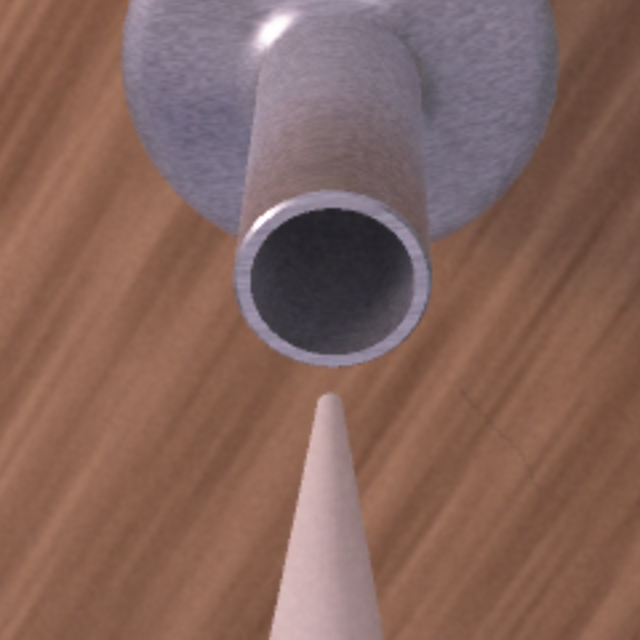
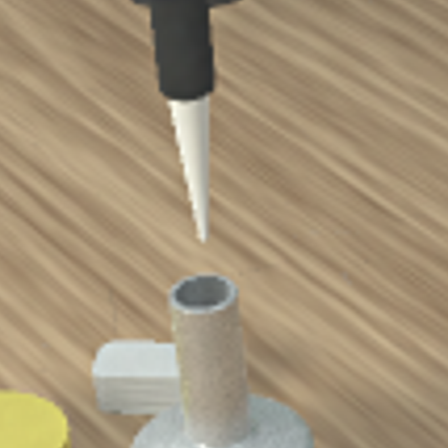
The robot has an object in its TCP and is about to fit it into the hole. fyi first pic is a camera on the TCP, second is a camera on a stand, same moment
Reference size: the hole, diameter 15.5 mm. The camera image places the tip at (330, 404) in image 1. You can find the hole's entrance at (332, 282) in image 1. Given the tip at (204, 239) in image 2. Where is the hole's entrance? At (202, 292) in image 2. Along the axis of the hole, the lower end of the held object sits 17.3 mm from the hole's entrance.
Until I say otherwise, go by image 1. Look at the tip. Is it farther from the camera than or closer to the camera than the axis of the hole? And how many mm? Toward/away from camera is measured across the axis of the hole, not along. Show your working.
Image 1: tip at (330, 404), hole at (332, 282)
Image 2: tip at (204, 239), hole at (202, 292)
Let g be the gap along the axis, d the offset away from image 1's camera, and s the offset to the right in image 1
s ≈ 0.1 mm
In image 1 it looks 10.3 mm out along the axis: 0.48 g + 0.88 d = 10.3
In image 2 it looks 13.8 mm out along the axis: 0.84 g - 0.3 d + 0.46 s = 13.8
Solving: g = 17.2 mm, d = 2.3 mm
=> 2.3 mm farther
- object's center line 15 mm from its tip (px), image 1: (328, 506)
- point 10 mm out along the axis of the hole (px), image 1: (330, 336)
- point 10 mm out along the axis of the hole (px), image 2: (199, 261)
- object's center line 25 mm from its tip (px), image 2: (195, 157)
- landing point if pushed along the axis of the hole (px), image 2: (210, 293)
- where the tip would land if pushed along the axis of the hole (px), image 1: (333, 304)
